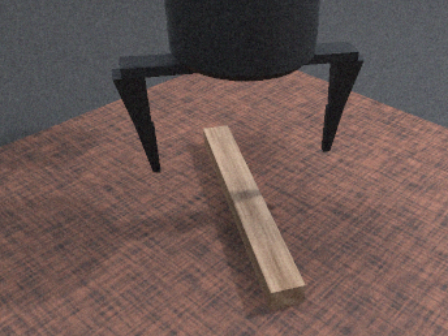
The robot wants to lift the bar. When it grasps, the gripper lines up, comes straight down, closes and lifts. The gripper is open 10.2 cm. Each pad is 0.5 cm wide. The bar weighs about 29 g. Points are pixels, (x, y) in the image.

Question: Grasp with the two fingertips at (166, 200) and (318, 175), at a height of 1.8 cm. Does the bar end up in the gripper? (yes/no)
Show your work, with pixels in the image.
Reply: Way in: clear.
Between the pads: nothing. They close 0.4 cm short of it.
Answer: no
